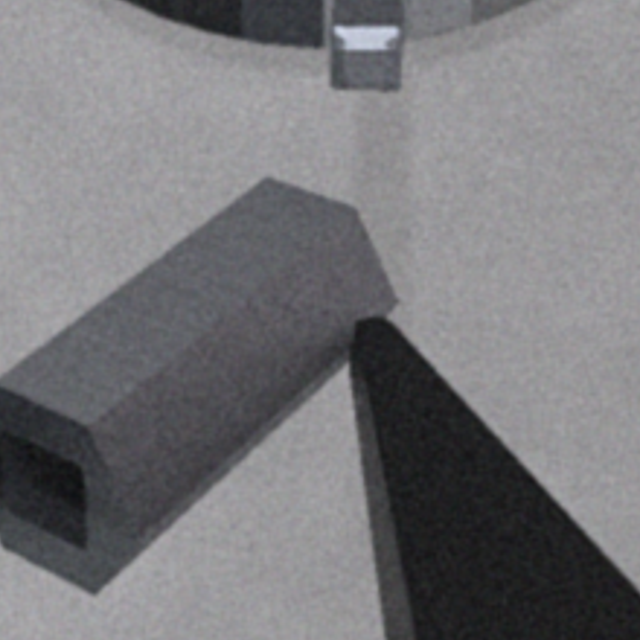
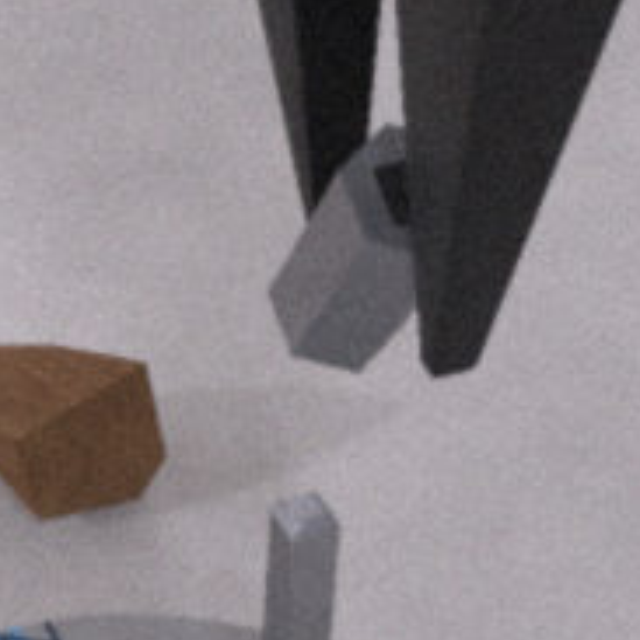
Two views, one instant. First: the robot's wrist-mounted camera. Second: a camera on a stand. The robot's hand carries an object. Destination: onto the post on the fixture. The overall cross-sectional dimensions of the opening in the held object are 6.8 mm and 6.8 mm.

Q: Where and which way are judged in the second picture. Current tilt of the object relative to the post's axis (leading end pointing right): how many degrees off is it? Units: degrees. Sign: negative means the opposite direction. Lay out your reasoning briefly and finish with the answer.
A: Leading end at [334, 310]
20 mm back along its center line: [383, 236]
If it were straight, that would be at [345, 163]
The difference has a component of 42.6 px right
At about 9.73 px/mm, that's 42.6 / 9.73 = 4.4 mm
Its rear end leans asin(4.4 / 20) = 13° that way, so its leading end points left
Final answer: -13
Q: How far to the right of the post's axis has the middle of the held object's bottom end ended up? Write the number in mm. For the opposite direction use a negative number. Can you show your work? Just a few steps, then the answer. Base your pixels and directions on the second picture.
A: Leading end at [334, 310], post at [306, 507]
Gap along the axis ≈ 31.9 mm
Pushed straight on, it lands at [317, 523]
Its miss has a component of 11.9 px right
Scale that way ≈ 8.65 px/mm
Offset = 11.9 / 8.65 = 1.4 mm
Final answer: 1.4
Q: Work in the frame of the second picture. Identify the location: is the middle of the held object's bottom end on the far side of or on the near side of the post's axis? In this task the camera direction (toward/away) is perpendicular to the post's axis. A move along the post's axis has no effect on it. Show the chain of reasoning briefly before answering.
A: The second picture: leading end at [334, 310], post at [306, 507]
The first picture: leading end at [311, 266], post at [364, 66]
Let g be the gap along the axis, d the offset away from the second picture's camera, and s the offset to the right in the second picture
s ≈ 1.4 mm
In the second picture it looks 21.4 mm out along the axis: 0.72 g + 0.69 d = 21.4
In the first picture it looks -2.8 mm across the axis (right is positive): 0.9 d - 0.43 s = -2.8
Solving: g = 32.1 mm, d = -2.4 mm
Final answer: near side
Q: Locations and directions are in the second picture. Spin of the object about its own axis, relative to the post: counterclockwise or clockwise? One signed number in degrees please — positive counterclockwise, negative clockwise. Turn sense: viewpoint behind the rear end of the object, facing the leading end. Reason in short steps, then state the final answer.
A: Across its leading end, its midline runs from [311, 251] to [357, 370]
Matched to the post, that would run from [310, 252] to [358, 370]
So it's rolled about 1° clockwise
Final answer: -1
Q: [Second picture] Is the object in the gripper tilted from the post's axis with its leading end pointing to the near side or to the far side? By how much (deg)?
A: far side, 26 degrees
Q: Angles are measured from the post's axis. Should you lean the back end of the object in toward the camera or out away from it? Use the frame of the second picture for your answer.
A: away
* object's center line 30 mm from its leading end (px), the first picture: [56, 479]
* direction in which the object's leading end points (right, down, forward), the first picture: [0.60, -0.35, 0.72]
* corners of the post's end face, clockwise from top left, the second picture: [276, 498], [316, 487], [336, 516], [295, 528]
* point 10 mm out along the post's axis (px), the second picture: [311, 443]
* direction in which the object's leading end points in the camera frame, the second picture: [-0.17, 0.46, 0.87]
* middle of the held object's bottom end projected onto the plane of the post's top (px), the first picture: [333, 66]
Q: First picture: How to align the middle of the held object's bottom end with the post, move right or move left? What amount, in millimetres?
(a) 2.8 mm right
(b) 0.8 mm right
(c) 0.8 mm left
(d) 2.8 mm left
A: a
